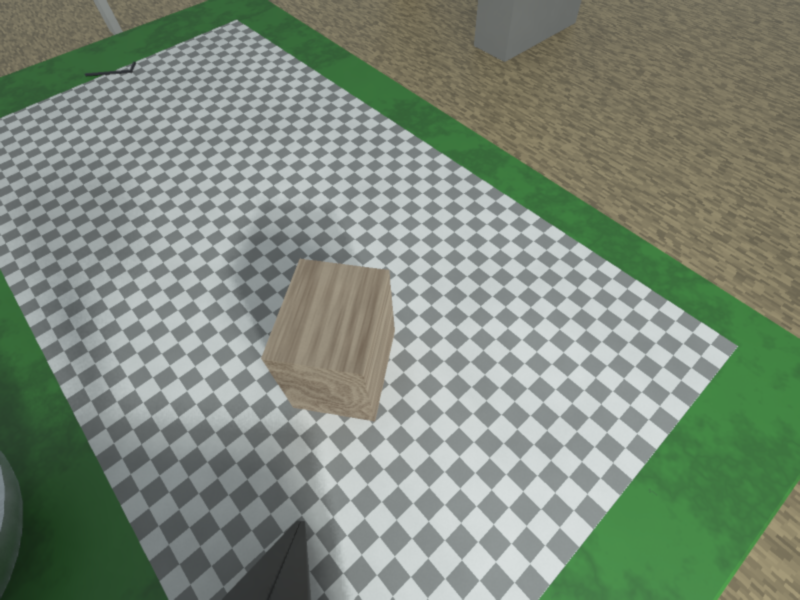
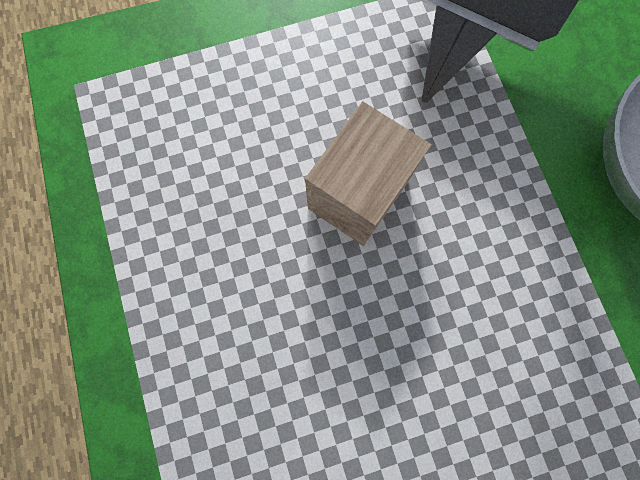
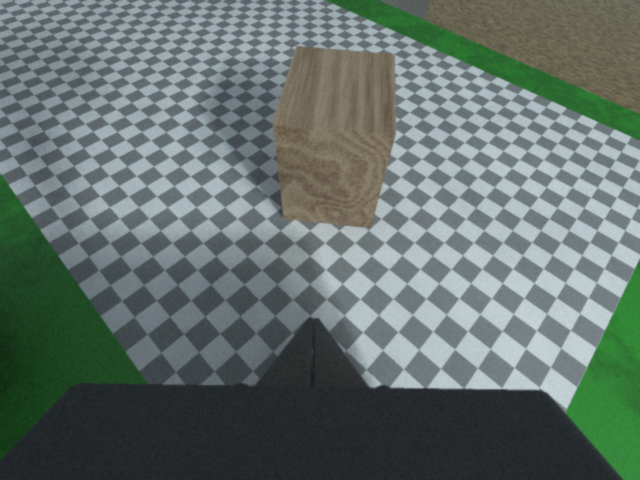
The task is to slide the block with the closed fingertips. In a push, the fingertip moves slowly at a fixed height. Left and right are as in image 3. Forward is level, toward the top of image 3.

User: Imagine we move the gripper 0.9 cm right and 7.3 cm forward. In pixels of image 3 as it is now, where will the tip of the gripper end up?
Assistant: (330, 196)

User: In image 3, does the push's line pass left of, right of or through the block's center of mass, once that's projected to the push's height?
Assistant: Through it

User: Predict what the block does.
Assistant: It slides along with almost no turn.

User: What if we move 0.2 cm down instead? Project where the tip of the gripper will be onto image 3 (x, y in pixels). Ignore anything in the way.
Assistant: (313, 323)
